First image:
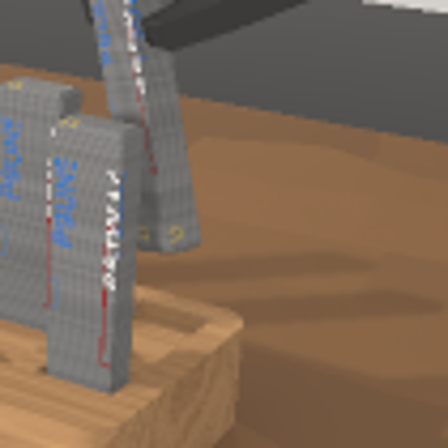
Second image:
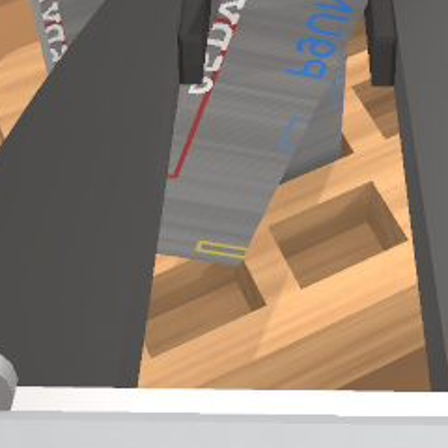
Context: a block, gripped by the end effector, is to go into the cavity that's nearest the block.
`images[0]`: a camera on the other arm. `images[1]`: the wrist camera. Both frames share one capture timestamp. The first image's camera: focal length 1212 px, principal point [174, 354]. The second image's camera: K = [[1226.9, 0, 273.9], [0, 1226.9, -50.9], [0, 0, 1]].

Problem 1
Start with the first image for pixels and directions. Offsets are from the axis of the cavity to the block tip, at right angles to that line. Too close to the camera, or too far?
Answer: Too close.
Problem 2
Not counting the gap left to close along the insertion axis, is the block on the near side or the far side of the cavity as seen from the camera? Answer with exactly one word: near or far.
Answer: near
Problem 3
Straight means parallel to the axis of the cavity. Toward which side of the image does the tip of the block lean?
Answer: Right
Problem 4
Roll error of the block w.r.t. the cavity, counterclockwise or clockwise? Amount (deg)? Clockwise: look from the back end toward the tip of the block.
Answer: clockwise, 26.8 degrees
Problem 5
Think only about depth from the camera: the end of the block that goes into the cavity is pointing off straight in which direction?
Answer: Toward the camera
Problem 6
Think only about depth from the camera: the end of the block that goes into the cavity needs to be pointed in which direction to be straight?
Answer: Away from the camera
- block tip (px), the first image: [168, 249]
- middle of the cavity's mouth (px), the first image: [166, 317]
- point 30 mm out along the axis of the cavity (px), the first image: [176, 182]
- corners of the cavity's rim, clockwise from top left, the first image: [119, 315], [143, 299], [213, 318], [190, 335]
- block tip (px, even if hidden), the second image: [184, 235]
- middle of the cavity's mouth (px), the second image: [193, 297]
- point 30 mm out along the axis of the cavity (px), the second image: [180, 185]
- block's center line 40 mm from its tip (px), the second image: [269, 33]
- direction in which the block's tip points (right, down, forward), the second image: [-0.28, 0.70, 0.66]
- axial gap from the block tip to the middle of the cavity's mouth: 16 mm
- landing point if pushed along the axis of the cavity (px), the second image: [191, 291]
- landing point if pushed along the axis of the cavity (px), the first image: [163, 318]
